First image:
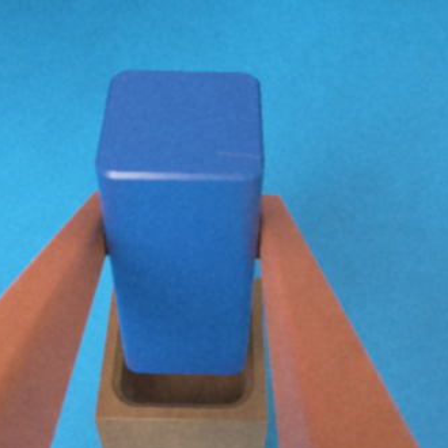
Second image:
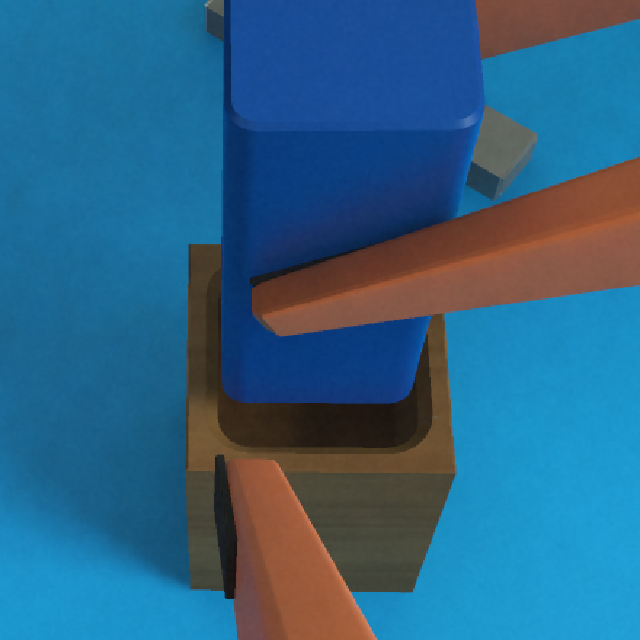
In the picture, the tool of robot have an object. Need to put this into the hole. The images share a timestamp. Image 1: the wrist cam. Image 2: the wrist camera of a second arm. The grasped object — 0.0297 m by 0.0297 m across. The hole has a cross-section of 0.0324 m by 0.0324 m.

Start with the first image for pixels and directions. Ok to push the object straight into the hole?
Yes. It's lined up and straight, so guide it straight in.

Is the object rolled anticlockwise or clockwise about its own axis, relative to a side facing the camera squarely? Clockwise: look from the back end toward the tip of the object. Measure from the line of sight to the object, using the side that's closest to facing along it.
Clockwise
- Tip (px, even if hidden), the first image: [187, 321]
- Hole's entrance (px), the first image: [184, 342]
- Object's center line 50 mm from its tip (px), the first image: [184, 191]
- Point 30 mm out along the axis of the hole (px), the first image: [181, 276]
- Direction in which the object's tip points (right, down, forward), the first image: [-0.01, 0.70, 0.72]
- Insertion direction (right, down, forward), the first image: [0.00, 0.70, 0.72]
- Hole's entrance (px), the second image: [316, 352]
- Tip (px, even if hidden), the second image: [314, 322]
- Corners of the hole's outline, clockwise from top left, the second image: [218, 268], [410, 268], [422, 442], [217, 441]
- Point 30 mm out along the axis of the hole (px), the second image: [329, 255]
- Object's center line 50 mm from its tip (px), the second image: [338, 129]
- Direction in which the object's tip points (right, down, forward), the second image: [0.05, 0.45, 0.89]
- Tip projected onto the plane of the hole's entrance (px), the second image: [311, 348]
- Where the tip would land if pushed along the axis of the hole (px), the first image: [187, 339]

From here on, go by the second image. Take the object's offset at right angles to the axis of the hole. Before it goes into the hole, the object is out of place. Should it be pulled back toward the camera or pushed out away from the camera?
Pulled back
